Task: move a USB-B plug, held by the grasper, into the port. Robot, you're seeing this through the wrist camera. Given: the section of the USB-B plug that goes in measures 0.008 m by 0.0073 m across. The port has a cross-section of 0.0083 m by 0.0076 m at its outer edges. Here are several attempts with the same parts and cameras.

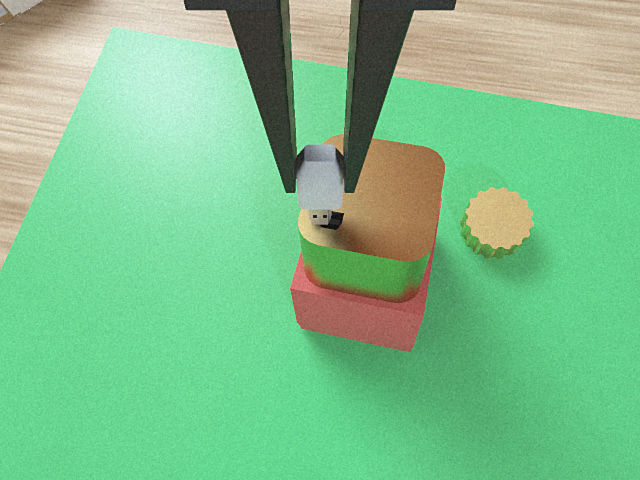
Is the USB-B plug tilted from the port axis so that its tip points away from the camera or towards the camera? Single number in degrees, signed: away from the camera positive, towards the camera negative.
1
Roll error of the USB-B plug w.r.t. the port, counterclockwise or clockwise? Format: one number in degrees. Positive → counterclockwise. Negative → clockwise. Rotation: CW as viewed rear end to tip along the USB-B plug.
14
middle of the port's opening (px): [330, 219]

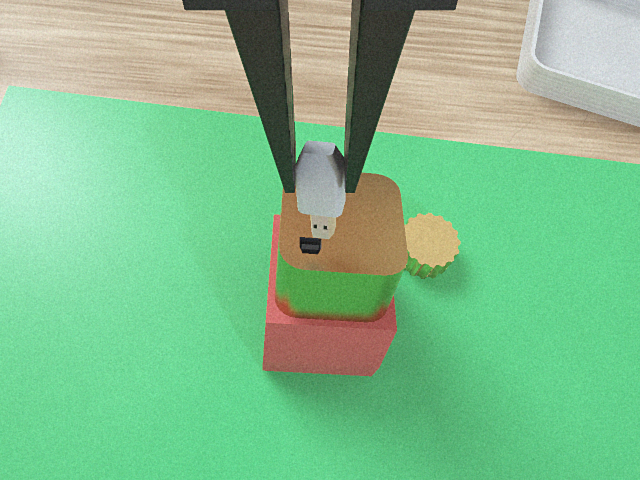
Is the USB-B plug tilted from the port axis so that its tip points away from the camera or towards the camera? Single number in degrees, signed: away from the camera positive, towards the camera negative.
-5
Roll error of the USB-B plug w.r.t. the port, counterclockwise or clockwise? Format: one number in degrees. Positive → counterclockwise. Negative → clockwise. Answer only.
-12
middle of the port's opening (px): [310, 245]

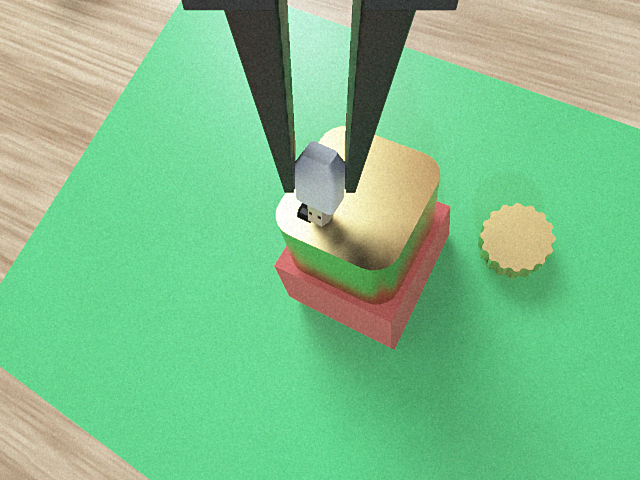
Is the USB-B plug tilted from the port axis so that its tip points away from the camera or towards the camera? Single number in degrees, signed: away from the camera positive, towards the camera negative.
-2
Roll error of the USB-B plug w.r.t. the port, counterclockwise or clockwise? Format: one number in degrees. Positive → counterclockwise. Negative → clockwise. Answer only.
0
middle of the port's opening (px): [308, 212]

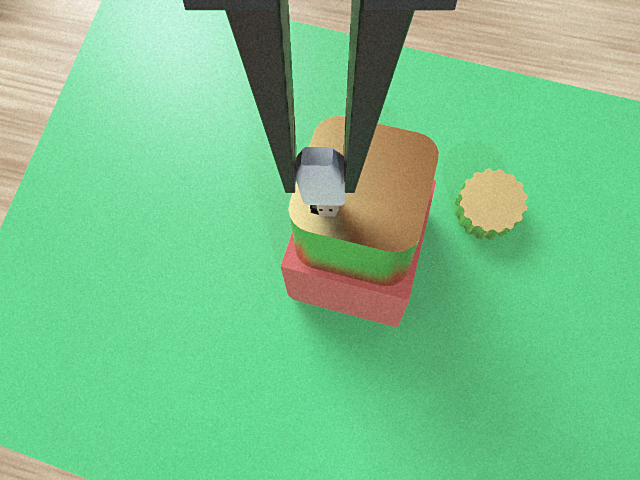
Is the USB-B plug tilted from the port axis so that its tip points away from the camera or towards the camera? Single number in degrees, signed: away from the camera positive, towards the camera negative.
2
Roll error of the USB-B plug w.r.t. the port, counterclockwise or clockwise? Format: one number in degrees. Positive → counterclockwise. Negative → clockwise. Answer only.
12
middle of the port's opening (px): [321, 206]

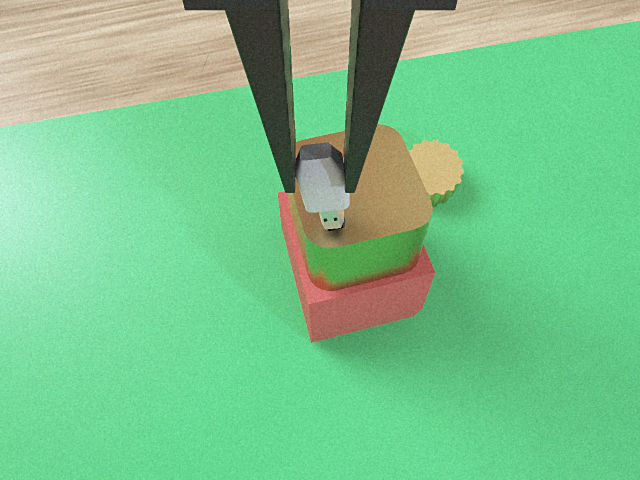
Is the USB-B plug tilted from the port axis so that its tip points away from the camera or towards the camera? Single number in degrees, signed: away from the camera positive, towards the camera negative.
-3
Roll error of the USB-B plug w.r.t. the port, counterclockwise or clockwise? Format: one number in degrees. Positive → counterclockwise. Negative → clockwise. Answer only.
-15
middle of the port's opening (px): [334, 220]

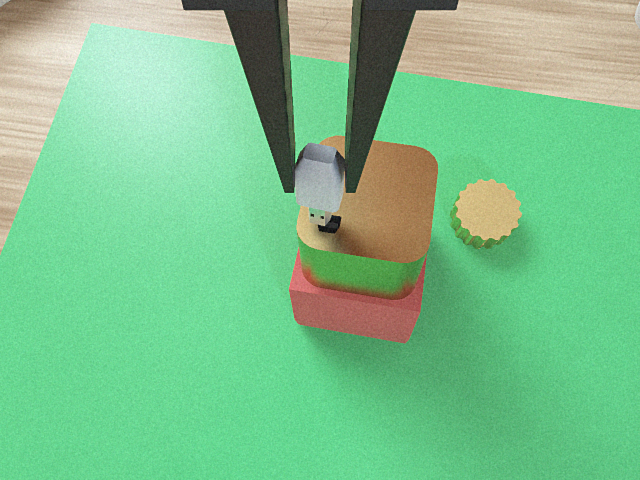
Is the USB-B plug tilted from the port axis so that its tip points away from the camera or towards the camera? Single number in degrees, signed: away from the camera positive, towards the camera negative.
-2
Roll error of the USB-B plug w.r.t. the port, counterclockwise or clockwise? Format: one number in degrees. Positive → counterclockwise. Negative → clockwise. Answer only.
-4
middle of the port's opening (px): [328, 223]

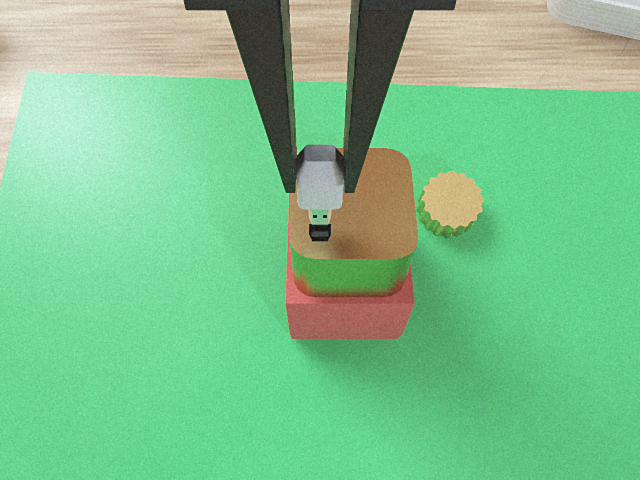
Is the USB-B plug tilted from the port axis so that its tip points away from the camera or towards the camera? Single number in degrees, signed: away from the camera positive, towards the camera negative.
0
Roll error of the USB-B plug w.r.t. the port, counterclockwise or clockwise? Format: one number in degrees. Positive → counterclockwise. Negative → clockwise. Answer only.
0
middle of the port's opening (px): [320, 232]

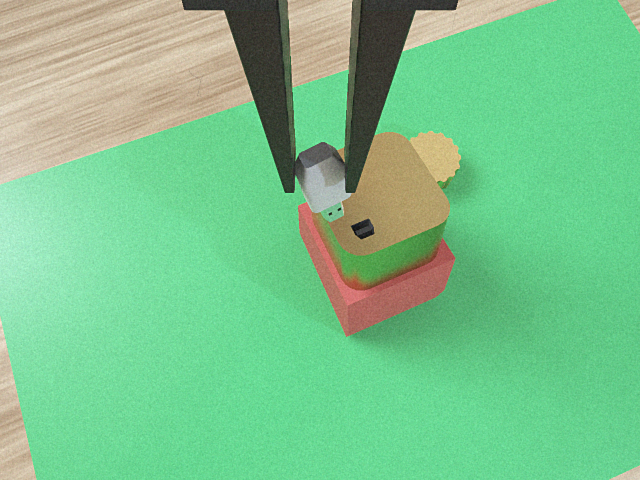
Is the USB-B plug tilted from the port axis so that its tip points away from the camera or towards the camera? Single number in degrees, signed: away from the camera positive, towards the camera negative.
2
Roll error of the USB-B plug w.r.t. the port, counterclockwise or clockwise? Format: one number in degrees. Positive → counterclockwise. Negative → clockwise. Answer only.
1
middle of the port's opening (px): [363, 229]
